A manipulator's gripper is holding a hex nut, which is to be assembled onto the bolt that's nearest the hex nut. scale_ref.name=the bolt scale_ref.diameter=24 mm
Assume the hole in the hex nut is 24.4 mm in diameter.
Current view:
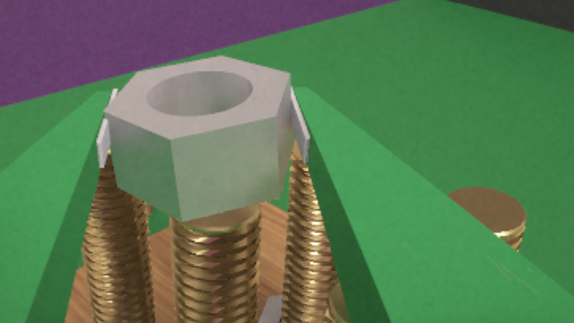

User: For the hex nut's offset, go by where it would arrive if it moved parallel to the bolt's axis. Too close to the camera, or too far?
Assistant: Too close.
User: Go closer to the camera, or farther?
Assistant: Farther.
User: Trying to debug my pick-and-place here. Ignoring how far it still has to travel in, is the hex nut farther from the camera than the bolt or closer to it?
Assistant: Closer
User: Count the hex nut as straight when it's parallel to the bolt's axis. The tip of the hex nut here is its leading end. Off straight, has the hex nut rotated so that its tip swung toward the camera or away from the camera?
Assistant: Away from the camera
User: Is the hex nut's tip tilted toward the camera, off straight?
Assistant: No.
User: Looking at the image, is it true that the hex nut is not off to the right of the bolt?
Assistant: Yes
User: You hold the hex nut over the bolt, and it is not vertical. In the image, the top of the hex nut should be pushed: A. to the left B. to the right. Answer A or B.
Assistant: B
